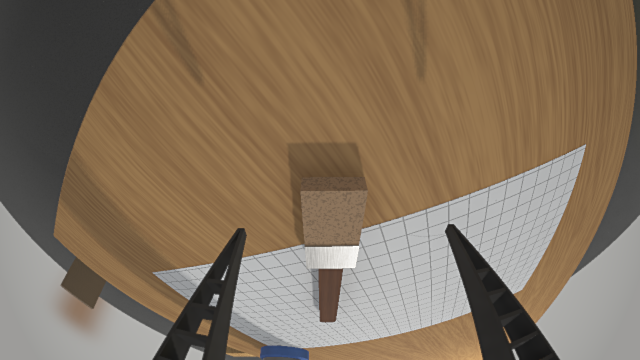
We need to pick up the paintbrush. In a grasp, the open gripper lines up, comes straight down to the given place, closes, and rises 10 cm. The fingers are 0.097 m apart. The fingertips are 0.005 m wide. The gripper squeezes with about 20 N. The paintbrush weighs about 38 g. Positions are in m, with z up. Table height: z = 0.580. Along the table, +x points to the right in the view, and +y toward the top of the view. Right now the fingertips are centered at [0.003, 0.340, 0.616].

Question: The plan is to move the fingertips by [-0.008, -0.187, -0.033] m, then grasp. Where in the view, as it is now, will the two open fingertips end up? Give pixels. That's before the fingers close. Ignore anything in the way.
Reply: [282, 315] and [367, 314]

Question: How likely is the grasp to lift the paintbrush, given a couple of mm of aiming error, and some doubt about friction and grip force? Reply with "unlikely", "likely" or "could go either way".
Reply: unlikely
